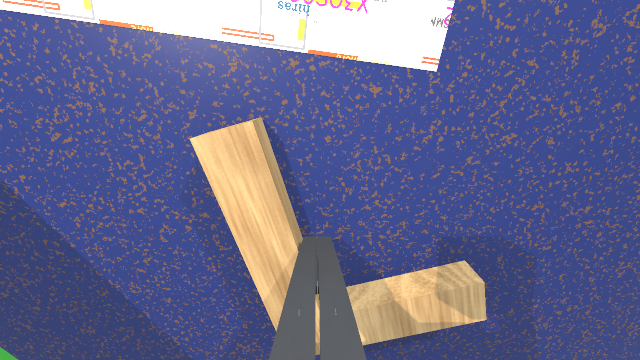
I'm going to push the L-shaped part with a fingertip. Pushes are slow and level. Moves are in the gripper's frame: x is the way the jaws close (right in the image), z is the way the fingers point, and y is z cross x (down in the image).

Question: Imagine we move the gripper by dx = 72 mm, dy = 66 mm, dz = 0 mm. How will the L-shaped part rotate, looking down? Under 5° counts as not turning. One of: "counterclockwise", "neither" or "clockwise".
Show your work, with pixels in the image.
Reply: The push goes from (316, 239) to (437, 332).
In the image, it goes mostly right.
The center of mass is at (328, 274).
The push's line passes above the center of mass.
Pushing right, above the center of mass, turns it clockwise.
Answer: clockwise
